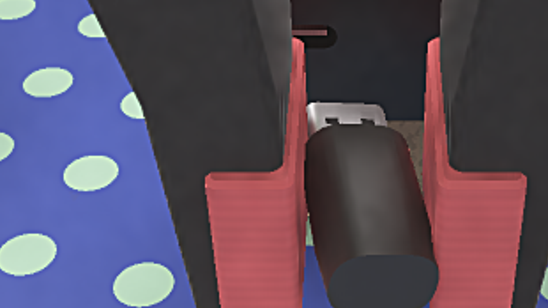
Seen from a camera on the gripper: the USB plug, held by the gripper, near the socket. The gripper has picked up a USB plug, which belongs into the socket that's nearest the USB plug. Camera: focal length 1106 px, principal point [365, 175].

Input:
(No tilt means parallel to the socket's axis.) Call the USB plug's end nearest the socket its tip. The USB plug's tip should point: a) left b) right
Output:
b
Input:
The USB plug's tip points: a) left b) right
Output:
a
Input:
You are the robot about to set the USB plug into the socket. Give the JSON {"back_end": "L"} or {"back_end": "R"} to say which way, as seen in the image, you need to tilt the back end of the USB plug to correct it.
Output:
{"back_end": "L"}
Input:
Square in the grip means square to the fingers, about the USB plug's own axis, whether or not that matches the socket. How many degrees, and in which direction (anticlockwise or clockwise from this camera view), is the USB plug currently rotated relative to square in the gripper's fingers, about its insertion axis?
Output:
9.4°, clockwise
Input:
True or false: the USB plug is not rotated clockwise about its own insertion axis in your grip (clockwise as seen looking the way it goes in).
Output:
False
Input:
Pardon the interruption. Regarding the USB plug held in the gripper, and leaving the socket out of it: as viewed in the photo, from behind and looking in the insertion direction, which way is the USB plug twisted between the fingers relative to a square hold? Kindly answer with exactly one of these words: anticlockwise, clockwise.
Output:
clockwise
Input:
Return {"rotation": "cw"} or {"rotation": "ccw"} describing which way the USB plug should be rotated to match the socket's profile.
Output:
{"rotation": "ccw"}
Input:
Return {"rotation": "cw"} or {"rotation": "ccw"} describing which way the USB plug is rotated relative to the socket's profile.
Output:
{"rotation": "cw"}
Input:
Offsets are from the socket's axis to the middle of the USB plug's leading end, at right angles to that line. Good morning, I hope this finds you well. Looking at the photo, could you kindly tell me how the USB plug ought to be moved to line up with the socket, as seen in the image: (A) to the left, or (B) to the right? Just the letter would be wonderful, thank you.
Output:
A
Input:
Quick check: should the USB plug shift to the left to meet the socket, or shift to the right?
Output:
It should shift to the left.
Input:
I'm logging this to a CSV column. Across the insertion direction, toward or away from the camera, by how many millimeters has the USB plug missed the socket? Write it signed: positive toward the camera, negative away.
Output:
-2
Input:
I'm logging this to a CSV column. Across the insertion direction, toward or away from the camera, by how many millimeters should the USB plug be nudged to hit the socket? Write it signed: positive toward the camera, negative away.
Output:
2
